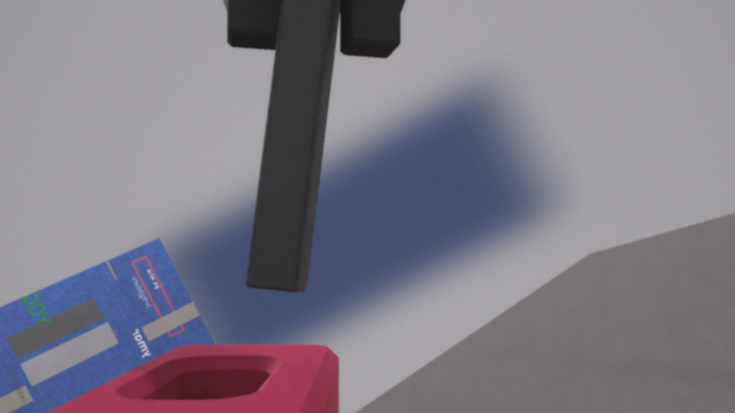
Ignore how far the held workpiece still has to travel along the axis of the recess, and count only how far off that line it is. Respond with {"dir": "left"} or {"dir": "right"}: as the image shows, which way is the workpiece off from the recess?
{"dir": "right"}

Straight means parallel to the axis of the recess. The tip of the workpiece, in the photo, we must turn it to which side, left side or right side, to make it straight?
right

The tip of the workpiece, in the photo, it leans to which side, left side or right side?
left

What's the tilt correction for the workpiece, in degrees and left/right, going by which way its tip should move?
7° right

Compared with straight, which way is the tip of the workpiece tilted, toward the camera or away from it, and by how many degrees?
Toward the camera, 2°

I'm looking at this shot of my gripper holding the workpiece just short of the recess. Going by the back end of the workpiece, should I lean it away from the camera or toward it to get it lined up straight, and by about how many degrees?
Toward the camera, 2°

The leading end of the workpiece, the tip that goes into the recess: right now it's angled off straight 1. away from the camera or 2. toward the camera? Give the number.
2
